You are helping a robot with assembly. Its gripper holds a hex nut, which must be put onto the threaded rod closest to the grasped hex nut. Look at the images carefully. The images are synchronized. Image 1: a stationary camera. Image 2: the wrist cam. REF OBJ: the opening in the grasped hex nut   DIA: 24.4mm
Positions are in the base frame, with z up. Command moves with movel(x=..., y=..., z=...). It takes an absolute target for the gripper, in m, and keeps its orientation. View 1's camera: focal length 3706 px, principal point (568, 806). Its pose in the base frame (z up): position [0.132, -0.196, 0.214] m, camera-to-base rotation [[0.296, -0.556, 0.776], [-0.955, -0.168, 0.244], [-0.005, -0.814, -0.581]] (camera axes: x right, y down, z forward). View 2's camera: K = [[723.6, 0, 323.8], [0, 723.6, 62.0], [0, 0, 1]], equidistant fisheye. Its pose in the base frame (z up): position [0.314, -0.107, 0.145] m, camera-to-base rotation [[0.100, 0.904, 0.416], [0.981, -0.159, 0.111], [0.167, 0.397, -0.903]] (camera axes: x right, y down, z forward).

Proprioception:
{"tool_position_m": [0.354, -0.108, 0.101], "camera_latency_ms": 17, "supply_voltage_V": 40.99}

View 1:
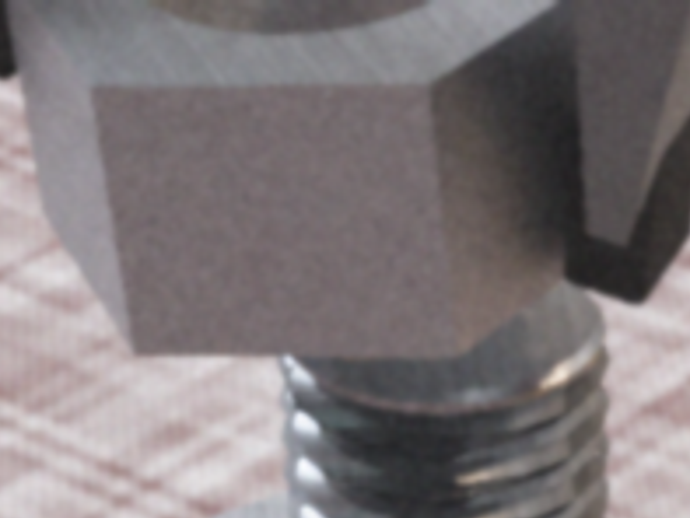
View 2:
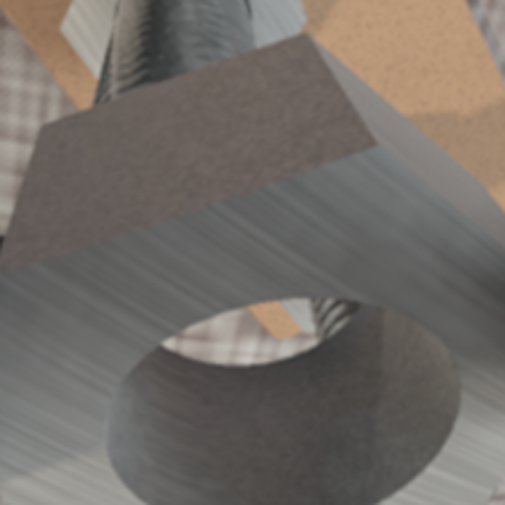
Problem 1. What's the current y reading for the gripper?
-0.108 m
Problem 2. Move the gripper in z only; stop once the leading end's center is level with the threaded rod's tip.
movel(x=0.354, y=-0.108, z=0.093)
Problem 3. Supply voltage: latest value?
40.99 V
